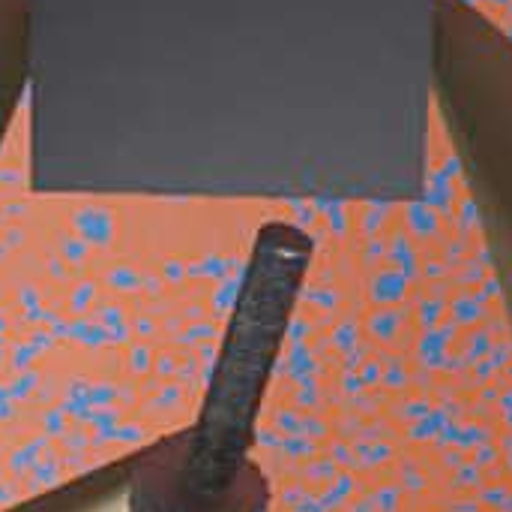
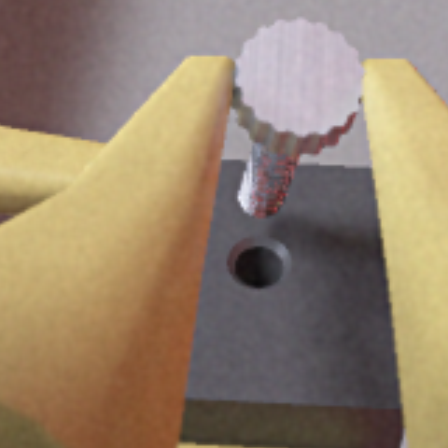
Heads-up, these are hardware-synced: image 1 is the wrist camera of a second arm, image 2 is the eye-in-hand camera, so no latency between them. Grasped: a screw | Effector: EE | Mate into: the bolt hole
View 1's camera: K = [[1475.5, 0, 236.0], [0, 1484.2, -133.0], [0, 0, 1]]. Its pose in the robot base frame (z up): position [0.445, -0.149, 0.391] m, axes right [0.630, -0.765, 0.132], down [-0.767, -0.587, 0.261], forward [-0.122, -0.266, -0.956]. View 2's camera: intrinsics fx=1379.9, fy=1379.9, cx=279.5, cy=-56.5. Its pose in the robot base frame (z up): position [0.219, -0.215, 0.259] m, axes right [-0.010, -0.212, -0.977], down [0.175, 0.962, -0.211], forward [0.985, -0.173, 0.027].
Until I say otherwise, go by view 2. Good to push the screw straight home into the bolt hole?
Not yet. Swing the screw's back end 5° left and 15° to the far side, pivoting on its leading end. Shift the screw 4.6 mm to the near side. Then slide it straight in.
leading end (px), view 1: [287, 236]
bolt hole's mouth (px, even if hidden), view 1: [242, 160]
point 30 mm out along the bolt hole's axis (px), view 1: [235, 437]
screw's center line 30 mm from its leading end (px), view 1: [205, 482]
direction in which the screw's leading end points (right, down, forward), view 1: [0.28, -0.92, -0.26]
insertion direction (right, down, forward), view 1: [0.03, -0.98, -0.18]
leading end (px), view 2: [261, 197]
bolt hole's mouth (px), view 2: [259, 262]
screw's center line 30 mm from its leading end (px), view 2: [294, 95]
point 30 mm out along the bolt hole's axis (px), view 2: [271, 113]
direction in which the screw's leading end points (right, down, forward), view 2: [-0.13, 0.53, 0.84]
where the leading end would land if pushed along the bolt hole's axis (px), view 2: [258, 233]
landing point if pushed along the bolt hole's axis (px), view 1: [289, 162]
